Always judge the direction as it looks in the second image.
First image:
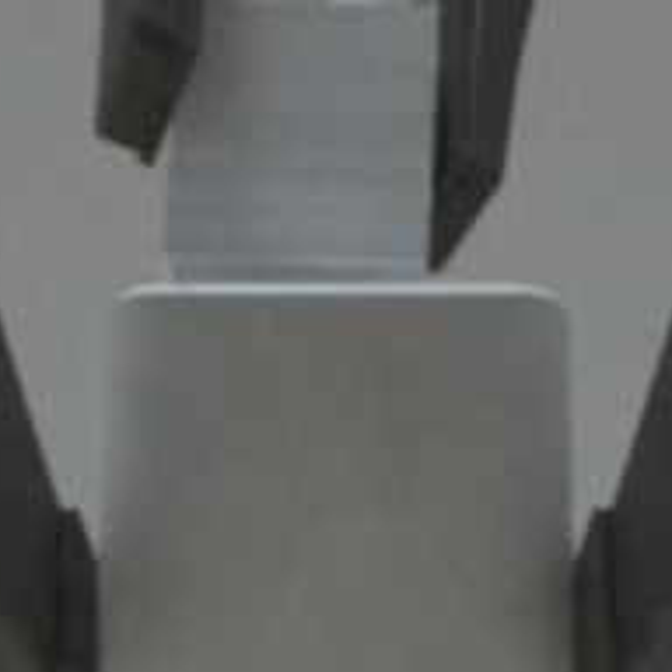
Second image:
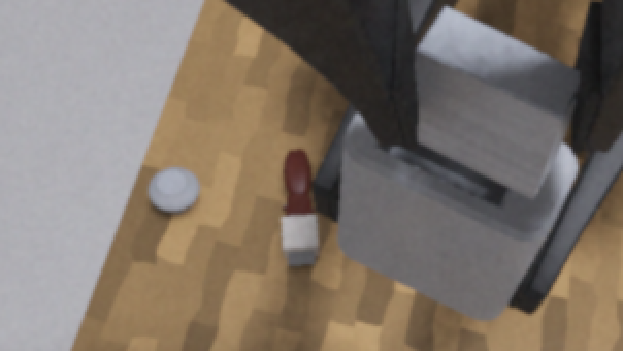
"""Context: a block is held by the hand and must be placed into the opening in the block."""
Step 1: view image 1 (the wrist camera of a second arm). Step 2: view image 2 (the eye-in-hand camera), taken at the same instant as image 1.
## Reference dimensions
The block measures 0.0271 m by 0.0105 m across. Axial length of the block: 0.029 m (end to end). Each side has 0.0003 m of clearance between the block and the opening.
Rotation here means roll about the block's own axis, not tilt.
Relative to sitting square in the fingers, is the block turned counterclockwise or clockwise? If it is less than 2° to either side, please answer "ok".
clockwise
